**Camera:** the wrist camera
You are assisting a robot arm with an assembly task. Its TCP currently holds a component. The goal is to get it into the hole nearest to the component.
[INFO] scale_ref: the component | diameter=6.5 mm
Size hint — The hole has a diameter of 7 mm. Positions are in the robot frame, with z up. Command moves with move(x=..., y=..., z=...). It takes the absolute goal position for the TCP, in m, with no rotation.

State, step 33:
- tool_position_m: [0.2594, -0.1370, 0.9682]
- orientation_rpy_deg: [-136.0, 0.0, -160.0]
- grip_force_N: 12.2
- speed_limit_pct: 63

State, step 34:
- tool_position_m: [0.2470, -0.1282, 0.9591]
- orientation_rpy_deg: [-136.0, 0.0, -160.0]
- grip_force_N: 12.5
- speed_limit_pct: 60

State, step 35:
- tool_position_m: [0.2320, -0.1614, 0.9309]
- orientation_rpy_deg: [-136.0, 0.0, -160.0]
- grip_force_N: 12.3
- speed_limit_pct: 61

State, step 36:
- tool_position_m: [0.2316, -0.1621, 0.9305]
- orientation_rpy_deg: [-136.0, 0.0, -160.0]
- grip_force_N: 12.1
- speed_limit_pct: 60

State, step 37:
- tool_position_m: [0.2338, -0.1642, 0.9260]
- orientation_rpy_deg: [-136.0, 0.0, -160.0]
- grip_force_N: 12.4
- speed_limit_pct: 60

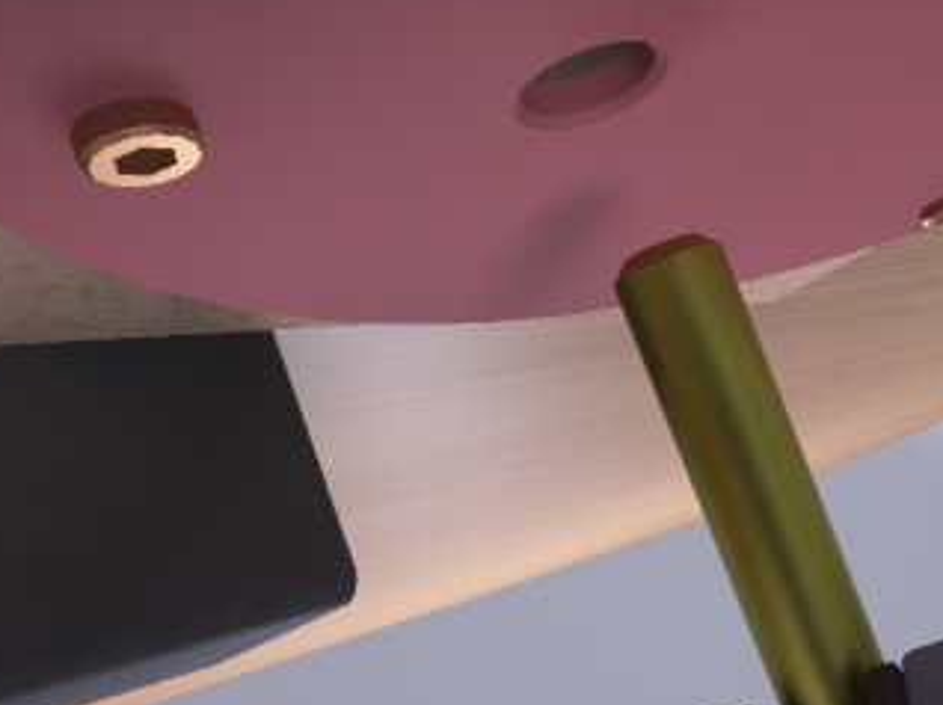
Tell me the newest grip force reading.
12.4 N
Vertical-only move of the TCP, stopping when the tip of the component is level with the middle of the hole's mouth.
move(x=0.2338, y=-0.1642, z=0.9198)
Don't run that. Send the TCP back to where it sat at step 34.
move(x=0.2470, y=-0.1282, z=0.9591)
